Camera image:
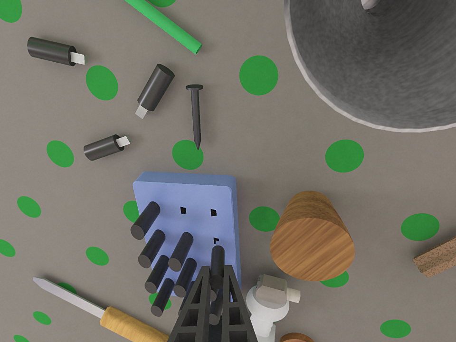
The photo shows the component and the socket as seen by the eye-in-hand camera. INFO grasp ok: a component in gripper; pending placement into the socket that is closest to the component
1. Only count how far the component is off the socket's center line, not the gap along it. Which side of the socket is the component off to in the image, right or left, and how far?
Right, 2 mm

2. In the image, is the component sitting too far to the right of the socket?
Yes

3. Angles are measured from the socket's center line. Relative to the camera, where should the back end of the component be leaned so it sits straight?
Away from the camera

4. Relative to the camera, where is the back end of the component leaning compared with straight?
Toward the camera

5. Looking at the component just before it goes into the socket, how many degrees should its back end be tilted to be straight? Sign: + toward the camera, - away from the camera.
-5°

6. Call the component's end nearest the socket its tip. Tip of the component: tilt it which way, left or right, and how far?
10° to the right

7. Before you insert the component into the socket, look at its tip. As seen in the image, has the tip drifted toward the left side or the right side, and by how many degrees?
The left side, 10 degrees
